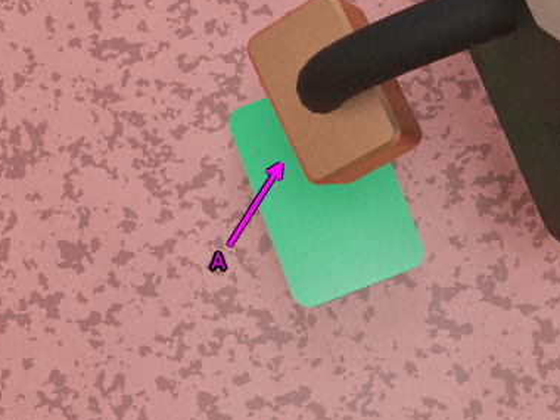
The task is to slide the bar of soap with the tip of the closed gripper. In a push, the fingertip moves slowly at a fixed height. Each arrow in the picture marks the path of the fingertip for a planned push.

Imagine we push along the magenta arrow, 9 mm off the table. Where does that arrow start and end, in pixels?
From [229, 244] to [280, 165]

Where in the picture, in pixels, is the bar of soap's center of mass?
[326, 191]

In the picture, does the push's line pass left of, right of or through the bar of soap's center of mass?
Left of it

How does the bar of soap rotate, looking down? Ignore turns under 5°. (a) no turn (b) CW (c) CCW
b
